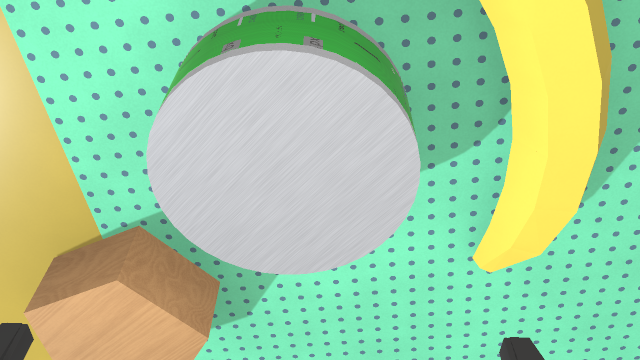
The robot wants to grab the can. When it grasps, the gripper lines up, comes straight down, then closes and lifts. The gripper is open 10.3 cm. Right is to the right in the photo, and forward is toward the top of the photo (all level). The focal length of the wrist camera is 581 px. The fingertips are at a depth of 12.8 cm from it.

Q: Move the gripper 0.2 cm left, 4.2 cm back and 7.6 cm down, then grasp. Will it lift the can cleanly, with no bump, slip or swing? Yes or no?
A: No
